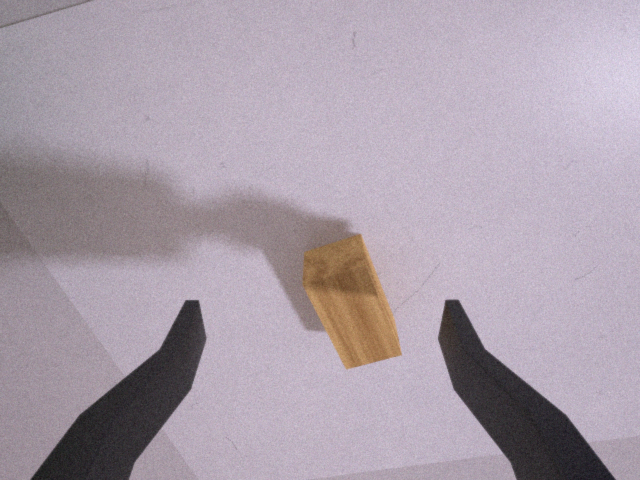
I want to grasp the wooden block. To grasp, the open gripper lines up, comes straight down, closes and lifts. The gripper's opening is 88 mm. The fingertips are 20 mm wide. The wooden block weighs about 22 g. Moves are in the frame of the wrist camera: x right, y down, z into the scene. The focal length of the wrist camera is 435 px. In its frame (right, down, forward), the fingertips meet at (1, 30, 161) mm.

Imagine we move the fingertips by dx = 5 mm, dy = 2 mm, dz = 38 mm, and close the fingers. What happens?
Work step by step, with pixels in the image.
Open fingertips: (236, 309) and (428, 309)
Their height above the table: 16 mm
Way in: clear.
The fingers overlap it by 9 mm from their tips.
Width at the pads: 31 mm
Once gripped, the pads press on it head-on.
Weight: about 22 g
Center of mass: (353, 303), 1 mm horizontally from the middle of where it's gripped
The pads can hold that.
Answer: It's held firmly, and lifts cleanly.
